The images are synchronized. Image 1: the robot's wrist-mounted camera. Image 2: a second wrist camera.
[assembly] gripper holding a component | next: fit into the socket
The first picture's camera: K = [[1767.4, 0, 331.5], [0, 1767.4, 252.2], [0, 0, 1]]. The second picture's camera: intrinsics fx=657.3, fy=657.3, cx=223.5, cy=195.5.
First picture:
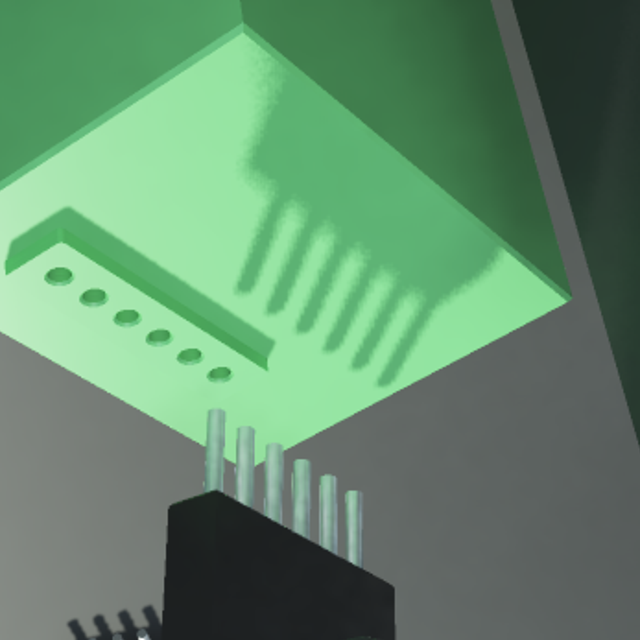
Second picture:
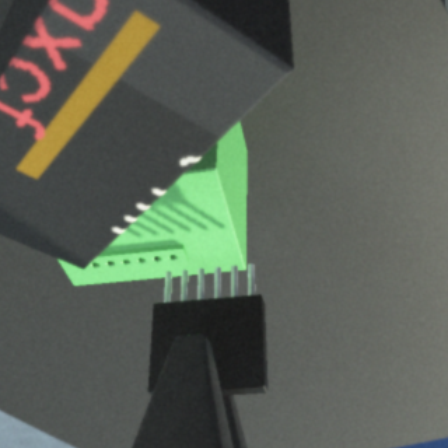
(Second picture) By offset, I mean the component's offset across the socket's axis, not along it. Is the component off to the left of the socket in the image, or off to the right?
It's off to the right.
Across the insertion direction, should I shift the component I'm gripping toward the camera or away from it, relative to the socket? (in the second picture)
I should shift it away from the camera.
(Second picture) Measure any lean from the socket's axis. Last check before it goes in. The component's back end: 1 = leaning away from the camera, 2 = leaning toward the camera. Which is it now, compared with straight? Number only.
1
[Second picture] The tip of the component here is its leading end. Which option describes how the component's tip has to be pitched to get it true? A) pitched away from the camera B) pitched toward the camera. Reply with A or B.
A
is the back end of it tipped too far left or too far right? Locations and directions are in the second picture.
right
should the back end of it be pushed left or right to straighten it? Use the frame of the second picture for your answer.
left
